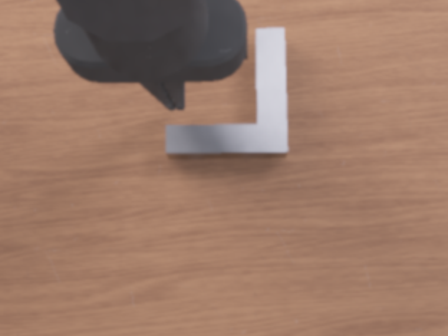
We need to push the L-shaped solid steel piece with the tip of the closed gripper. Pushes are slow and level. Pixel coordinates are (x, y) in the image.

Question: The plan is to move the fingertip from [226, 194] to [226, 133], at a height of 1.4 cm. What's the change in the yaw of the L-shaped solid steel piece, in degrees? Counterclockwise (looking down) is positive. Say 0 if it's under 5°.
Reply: -7
